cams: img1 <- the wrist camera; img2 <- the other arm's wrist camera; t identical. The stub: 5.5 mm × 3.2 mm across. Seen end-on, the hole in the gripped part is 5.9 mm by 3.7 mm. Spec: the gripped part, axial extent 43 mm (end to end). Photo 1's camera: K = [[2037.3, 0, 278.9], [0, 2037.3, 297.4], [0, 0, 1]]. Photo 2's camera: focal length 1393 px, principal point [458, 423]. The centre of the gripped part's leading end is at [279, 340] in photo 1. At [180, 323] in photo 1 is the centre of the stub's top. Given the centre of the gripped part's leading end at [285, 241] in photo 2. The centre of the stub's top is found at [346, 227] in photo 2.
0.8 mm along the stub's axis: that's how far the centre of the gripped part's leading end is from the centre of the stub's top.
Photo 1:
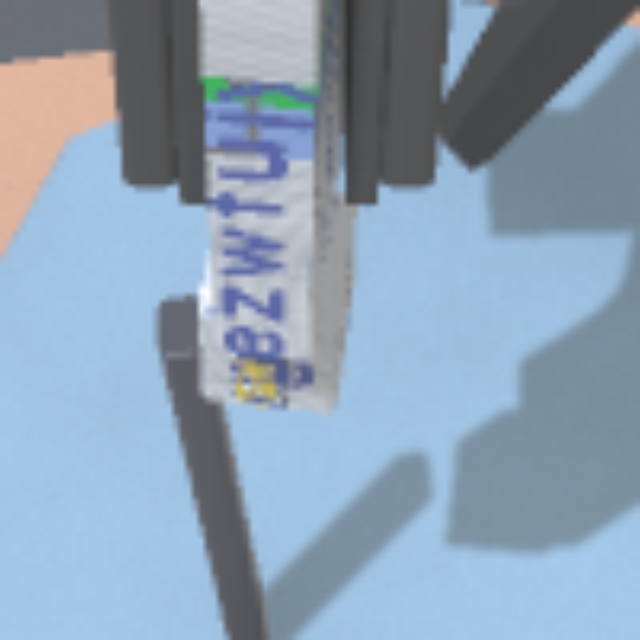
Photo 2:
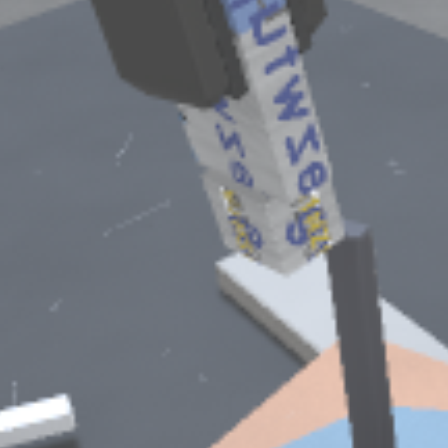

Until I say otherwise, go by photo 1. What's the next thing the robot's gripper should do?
Tilt the gripped part's back end 5.3° left and 4.6° away from the camera, pivoting on its lower end. Turn it 11.2° counterclockwise, as seen from its back end. Move the gripped part 6 mm left and 4 mm away from the camera. Then push it straight on.
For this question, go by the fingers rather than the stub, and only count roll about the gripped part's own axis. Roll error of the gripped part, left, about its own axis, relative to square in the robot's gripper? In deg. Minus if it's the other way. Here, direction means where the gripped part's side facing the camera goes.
7.5
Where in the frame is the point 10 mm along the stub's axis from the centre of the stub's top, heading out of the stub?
[158, 222]
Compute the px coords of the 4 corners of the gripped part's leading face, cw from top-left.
[226, 268], [354, 282], [335, 416], [201, 401]
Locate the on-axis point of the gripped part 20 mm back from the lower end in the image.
[279, 138]
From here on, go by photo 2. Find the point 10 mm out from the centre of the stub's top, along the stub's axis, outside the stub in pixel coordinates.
[336, 145]
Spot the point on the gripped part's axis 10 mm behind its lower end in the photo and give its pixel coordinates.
[260, 162]
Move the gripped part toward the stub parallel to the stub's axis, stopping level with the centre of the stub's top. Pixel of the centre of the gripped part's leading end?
[286, 248]
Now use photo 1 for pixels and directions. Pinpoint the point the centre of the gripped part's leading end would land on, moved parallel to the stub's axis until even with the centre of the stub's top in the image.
[280, 348]
